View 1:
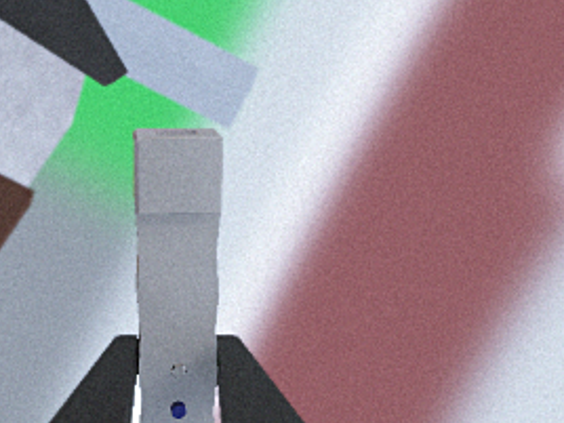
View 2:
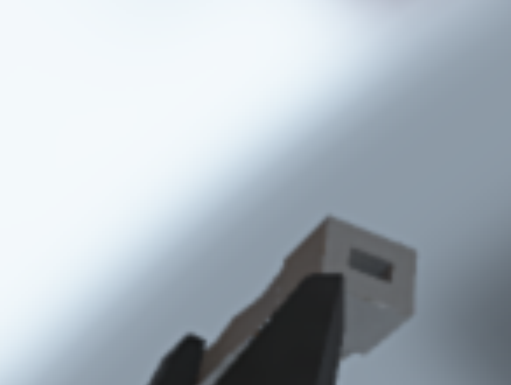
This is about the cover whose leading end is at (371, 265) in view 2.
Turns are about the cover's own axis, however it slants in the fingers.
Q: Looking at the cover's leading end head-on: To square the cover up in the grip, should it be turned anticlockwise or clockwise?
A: Clockwise

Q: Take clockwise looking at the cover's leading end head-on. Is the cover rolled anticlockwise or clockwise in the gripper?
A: Anticlockwise

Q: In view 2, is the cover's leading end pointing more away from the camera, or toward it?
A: Toward
